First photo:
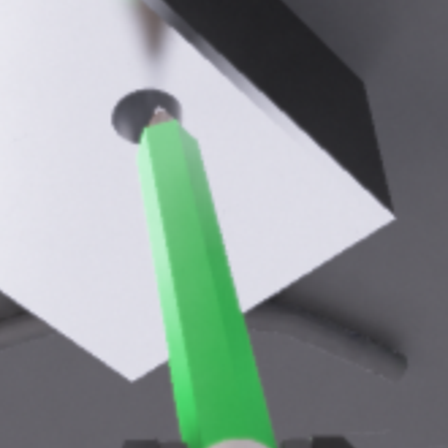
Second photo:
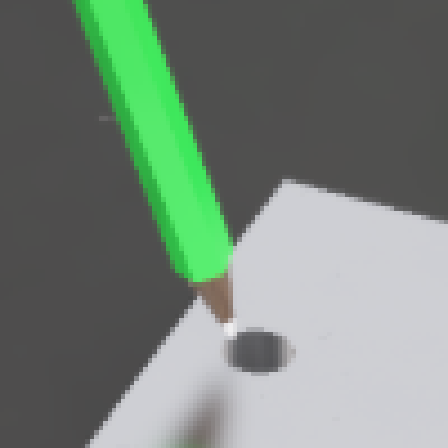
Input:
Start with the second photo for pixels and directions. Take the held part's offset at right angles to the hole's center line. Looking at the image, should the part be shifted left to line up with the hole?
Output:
No
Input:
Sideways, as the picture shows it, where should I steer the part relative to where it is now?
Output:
Further right
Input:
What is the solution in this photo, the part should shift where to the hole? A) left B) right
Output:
B
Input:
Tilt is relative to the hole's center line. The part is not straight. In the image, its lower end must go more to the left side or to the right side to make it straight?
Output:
left
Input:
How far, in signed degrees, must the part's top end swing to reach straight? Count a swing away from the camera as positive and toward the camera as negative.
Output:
+9°
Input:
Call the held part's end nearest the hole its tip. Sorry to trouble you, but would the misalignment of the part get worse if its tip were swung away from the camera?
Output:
Yes
